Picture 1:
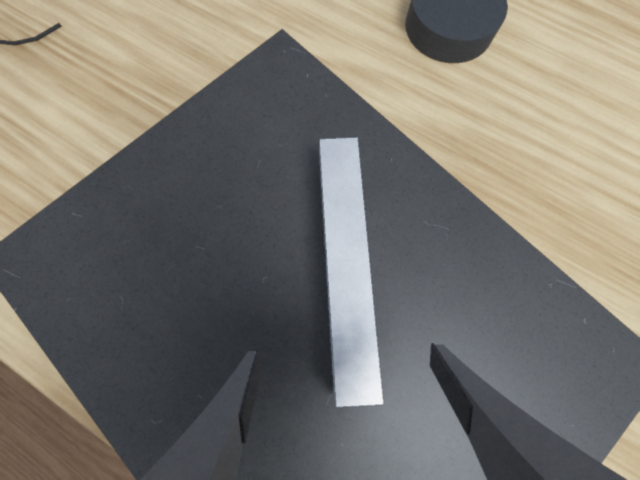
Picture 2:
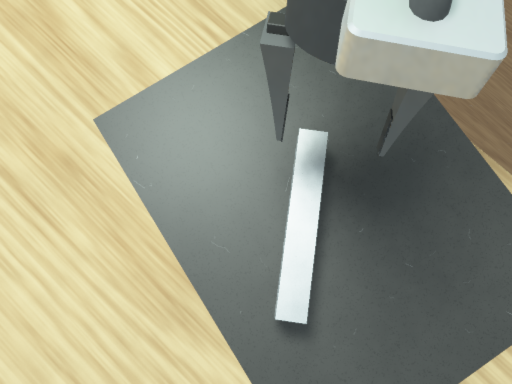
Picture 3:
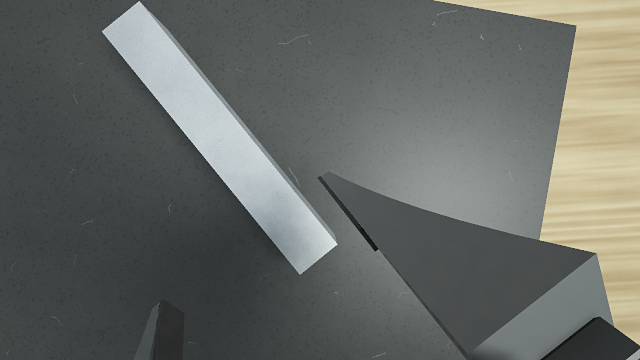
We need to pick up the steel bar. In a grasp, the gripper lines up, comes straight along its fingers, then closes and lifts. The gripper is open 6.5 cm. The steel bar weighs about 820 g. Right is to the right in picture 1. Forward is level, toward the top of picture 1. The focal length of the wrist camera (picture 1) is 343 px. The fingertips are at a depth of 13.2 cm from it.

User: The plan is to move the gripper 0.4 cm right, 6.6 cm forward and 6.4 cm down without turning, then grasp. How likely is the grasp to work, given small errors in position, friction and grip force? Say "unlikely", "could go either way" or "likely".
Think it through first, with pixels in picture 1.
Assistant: Open fingertips: (289, 238) and (395, 234)
Their height above the table: 1.4 cm
Way in: clear.
The fingers overlap it by 2.2 cm from their tips.
Width at the pads: 2.3 cm
Once gripped, the pads press on it head-on.
Weight: about 820 g
Center of mass: (345, 263)
The pads can hold that.
Answer: likely
